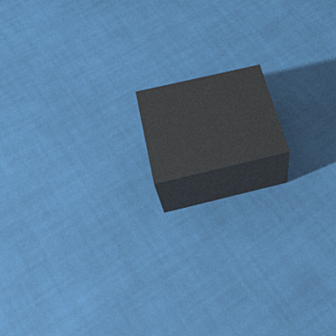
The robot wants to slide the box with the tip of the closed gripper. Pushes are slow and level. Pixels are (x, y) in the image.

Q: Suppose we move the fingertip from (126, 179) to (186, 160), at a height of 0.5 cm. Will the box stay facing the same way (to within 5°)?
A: Yes

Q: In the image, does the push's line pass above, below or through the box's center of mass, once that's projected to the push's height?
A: Through it

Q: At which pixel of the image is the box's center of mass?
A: (212, 137)

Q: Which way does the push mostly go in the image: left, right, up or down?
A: right
